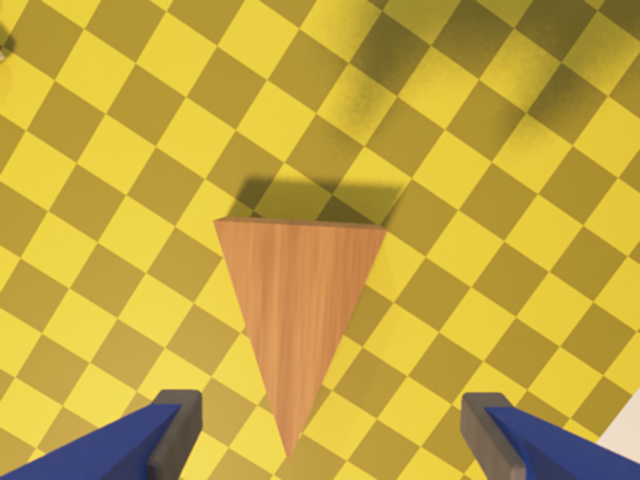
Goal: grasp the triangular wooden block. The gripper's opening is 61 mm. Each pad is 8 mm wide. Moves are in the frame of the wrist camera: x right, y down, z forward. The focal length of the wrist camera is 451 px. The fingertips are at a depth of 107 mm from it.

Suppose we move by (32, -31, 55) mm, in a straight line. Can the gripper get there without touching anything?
Yes

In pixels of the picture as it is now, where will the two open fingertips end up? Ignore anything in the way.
(332, 266) and (502, 268)

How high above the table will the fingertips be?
57 mm

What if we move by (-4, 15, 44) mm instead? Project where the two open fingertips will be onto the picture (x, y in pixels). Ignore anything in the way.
(225, 407) and (408, 408)
